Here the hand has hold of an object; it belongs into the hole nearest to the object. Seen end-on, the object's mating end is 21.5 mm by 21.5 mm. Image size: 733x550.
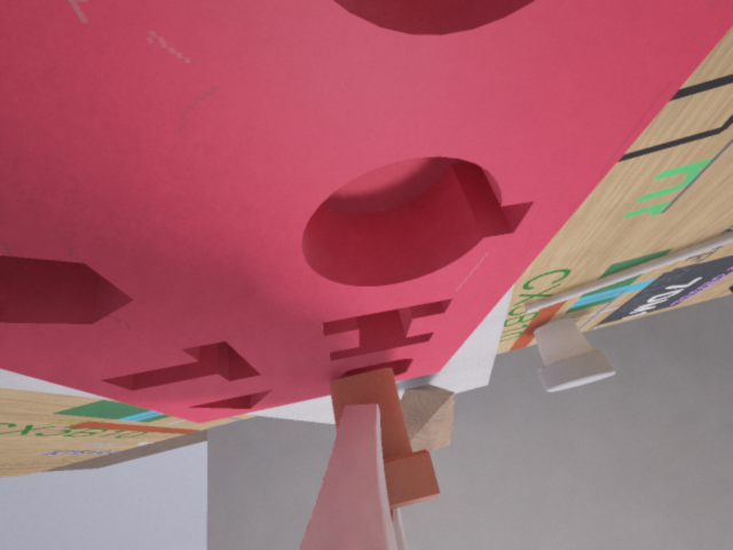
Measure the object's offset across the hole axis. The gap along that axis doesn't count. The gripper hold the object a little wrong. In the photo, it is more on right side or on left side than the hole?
Left side
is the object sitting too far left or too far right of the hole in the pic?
too far left
